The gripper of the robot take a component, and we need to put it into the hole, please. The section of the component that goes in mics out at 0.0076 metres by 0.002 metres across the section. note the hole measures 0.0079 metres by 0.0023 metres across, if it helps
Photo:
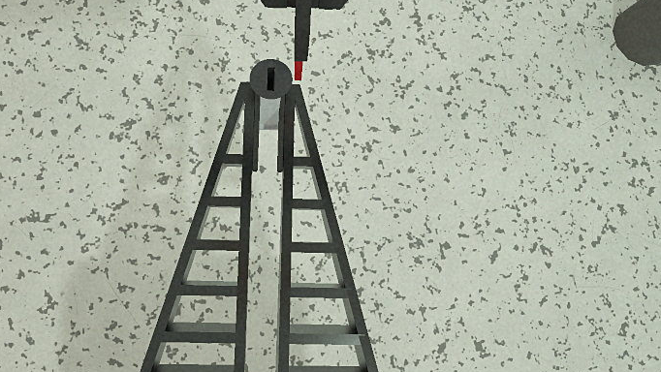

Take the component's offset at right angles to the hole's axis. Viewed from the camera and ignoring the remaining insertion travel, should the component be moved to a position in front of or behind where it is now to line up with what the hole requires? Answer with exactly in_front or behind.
behind
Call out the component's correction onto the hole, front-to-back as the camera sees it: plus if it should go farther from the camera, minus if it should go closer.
+1.7 mm
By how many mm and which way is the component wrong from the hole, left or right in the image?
7.8 mm right
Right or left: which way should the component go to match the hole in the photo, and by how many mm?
Left, 7.8 mm
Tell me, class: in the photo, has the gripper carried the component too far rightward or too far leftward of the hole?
It has carried it too far rightward.
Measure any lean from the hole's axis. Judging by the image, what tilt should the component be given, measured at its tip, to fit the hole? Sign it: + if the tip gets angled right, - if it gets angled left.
-3°
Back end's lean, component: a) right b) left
b
